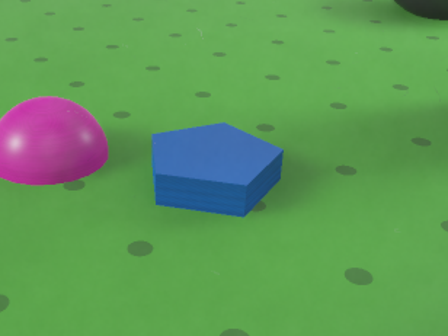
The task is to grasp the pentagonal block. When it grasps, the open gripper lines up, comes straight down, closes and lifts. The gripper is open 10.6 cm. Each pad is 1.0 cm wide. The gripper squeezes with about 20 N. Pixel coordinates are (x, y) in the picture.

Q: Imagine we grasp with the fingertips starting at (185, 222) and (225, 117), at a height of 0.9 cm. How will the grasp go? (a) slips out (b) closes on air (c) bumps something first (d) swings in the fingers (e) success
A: e
